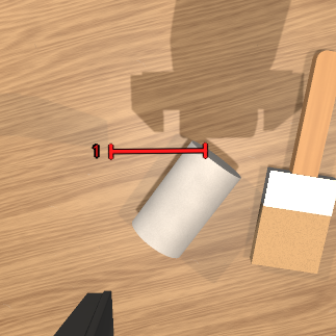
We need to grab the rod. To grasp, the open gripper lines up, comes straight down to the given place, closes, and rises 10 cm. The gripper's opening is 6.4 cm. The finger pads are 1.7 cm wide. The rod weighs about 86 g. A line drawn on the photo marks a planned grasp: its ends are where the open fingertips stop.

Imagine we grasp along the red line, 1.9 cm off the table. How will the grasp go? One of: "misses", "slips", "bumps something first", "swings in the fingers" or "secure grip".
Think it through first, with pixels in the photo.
Open fingertips: [111, 151] and [205, 150]
Way in: a finger hits the rod at [214, 166].
Answer: bumps something first
